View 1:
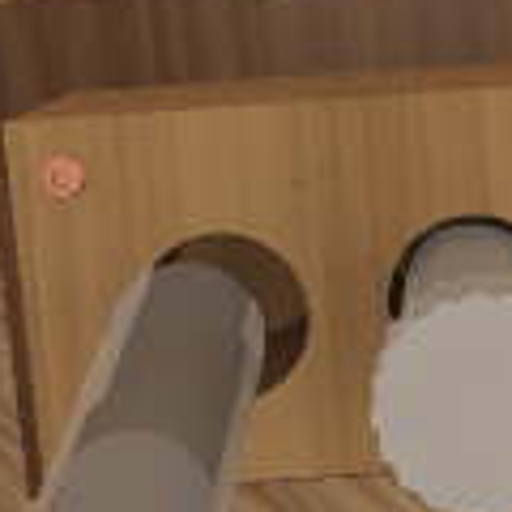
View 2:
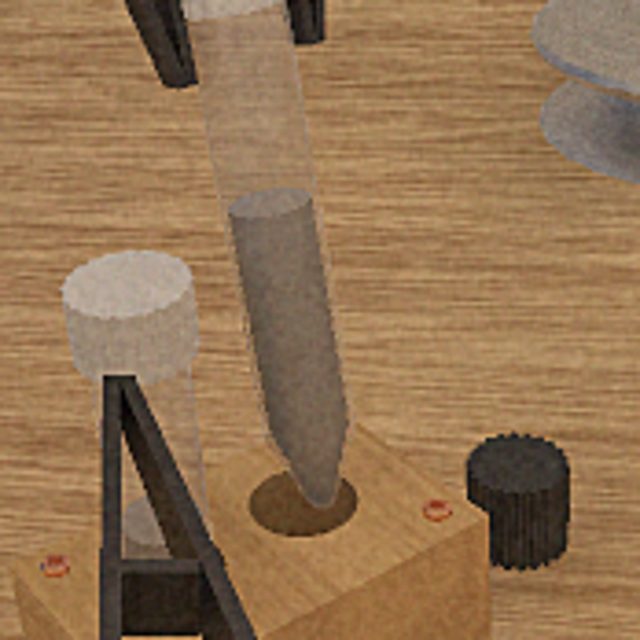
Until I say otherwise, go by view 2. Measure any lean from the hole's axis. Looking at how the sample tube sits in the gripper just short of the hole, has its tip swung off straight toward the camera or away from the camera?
Its tip has swung 9° toward the camera.

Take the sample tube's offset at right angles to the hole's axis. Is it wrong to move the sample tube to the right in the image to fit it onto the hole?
Yes

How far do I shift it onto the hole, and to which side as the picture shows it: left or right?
3 mm to the left

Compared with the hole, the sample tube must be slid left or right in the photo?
Left

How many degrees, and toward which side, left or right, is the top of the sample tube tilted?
5 degrees, left

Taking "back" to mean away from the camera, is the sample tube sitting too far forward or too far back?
too far forward

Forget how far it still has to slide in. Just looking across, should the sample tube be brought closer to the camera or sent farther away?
farther away
